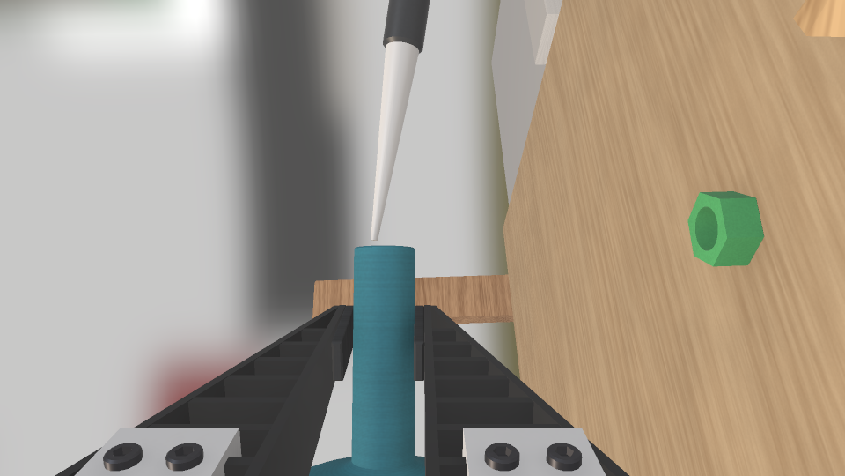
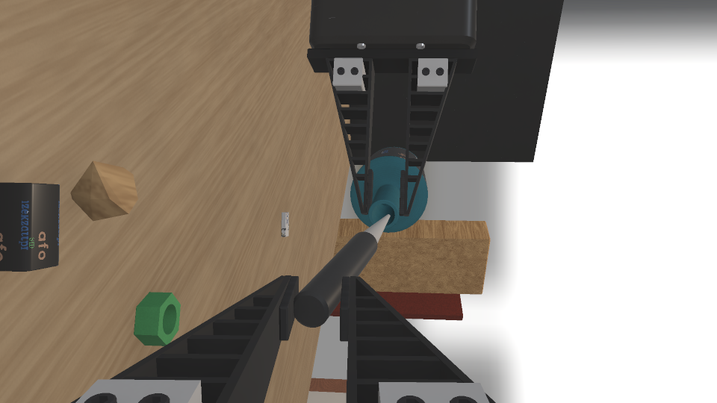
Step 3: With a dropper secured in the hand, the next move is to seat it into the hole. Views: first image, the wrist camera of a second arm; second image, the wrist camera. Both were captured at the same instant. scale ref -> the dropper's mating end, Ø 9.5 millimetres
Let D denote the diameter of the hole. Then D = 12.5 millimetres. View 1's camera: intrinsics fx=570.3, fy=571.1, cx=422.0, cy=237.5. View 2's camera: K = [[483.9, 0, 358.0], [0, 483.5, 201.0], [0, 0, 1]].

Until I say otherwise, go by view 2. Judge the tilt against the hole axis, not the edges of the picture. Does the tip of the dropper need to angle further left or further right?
Further left

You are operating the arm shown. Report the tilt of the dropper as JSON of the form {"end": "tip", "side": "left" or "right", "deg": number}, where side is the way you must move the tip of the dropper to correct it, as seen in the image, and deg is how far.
{"end": "tip", "side": "left", "deg": 8}
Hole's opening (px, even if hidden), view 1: [384, 247]
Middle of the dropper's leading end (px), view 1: [374, 240]
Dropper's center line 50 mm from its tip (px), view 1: [400, 64]
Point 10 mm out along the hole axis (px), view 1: [384, 211]
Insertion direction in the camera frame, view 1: [0.00, 1.00, -0.10]
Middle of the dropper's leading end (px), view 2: [388, 215]
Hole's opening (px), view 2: [383, 214]
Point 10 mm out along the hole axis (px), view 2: [382, 219]
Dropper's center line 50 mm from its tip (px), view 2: [367, 241]
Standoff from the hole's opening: 0.21 cm
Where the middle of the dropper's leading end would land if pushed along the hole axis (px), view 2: [388, 215]
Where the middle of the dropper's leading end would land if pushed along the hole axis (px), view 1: [374, 247]
